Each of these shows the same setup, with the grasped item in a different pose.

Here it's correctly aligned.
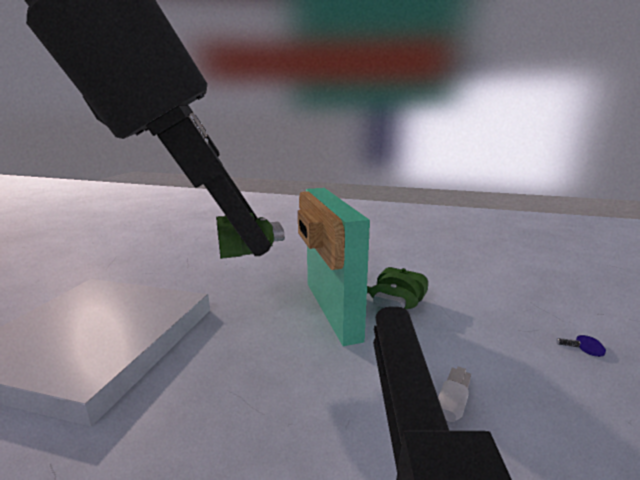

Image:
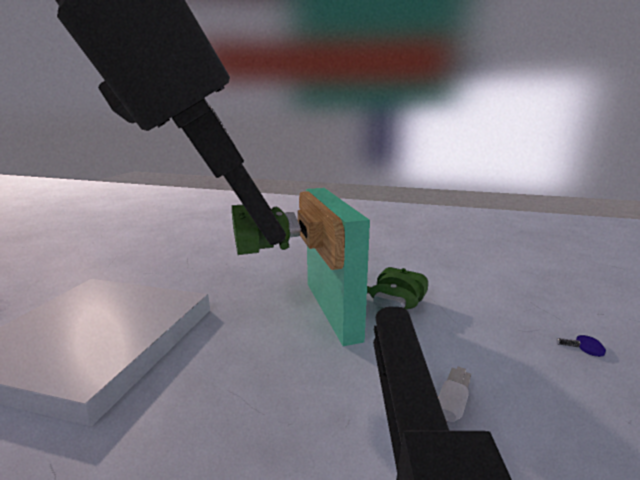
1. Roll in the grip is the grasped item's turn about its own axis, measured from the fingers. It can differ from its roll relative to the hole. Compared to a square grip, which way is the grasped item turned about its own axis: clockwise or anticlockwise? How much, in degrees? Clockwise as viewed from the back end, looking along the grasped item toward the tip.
Clockwise, 16 degrees
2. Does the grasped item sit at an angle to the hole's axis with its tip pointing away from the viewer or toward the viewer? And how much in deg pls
0 degrees
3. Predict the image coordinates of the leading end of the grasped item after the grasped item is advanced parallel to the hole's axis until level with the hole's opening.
(302, 223)

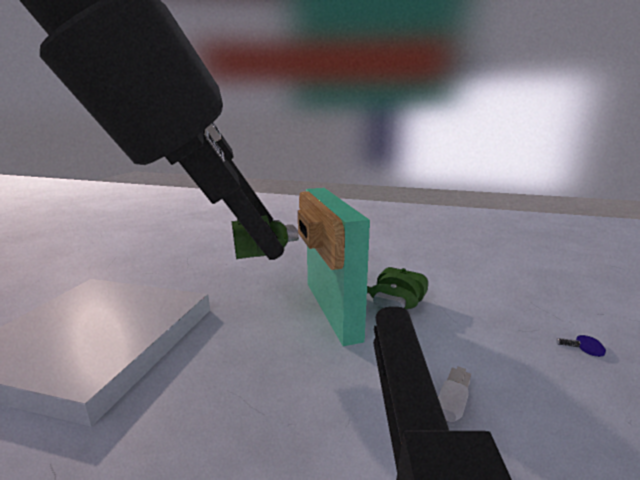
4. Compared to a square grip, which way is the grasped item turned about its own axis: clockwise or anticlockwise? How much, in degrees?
Anticlockwise, 15 degrees
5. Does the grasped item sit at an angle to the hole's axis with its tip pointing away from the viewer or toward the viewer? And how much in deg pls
Toward, 2 degrees
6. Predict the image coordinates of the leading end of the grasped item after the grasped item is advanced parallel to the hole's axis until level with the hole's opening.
(303, 231)

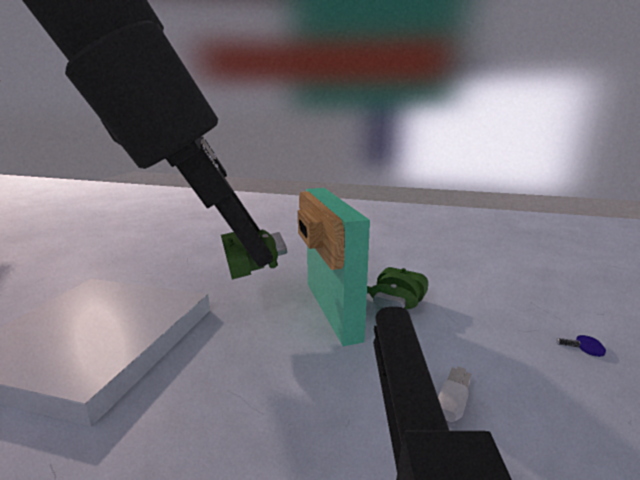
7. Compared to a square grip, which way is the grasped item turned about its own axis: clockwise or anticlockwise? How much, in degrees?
Clockwise, 13 degrees
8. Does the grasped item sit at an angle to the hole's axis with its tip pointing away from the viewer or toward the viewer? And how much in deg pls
0 degrees
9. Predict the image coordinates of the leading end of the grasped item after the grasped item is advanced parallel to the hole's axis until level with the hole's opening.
(298, 240)

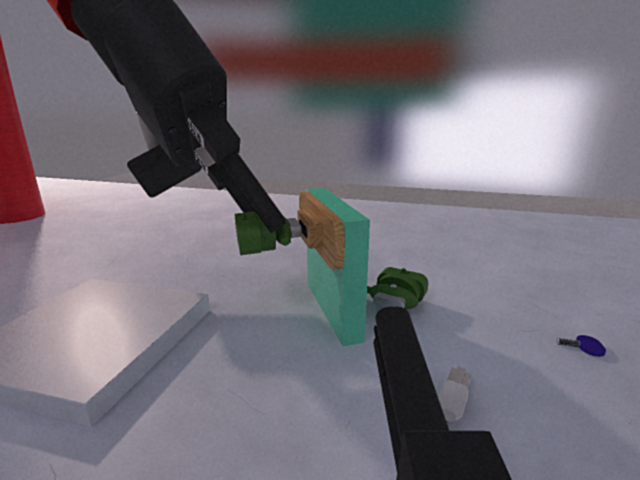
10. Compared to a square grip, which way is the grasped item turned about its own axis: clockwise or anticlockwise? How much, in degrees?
Clockwise, 32 degrees
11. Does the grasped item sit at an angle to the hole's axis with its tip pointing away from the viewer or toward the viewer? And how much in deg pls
Toward, 1 degree
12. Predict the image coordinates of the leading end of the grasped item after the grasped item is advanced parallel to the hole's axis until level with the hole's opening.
(301, 226)

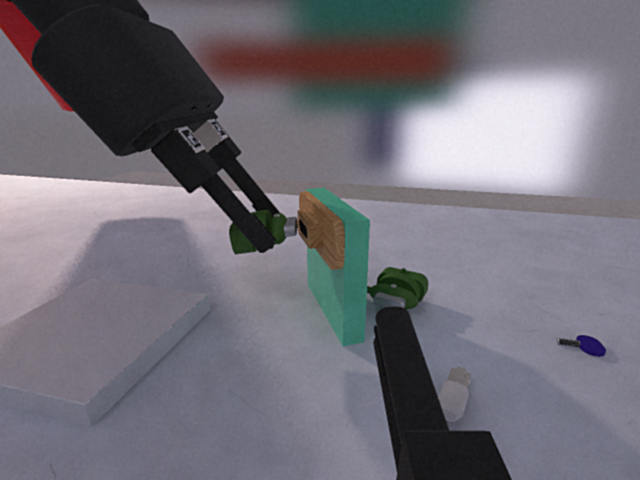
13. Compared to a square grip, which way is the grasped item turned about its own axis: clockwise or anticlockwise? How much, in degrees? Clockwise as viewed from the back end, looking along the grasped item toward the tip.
0 degrees
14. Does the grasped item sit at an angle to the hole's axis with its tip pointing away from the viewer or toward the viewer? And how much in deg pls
Toward, 18 degrees
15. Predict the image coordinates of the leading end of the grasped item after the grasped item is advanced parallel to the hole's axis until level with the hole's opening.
(302, 225)

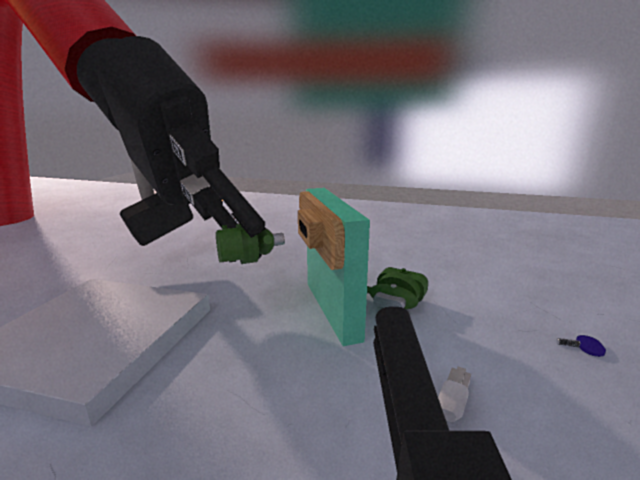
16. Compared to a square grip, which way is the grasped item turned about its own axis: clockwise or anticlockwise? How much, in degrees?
Clockwise, 25 degrees
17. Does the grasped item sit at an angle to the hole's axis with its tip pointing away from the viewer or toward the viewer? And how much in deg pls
Away, 3 degrees
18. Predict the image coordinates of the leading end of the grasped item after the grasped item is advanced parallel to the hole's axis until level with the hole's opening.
(303, 236)

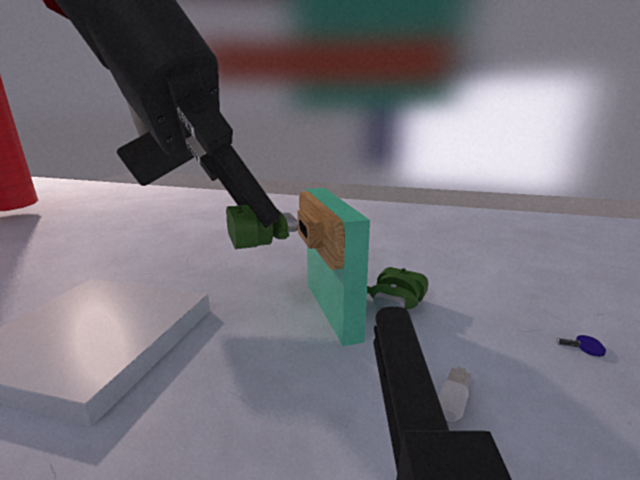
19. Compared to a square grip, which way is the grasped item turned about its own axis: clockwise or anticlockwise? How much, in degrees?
Clockwise, 29 degrees
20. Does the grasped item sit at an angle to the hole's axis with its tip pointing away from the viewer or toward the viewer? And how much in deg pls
Away, 5 degrees
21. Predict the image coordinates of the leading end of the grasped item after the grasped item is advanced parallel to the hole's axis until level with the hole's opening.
(302, 220)
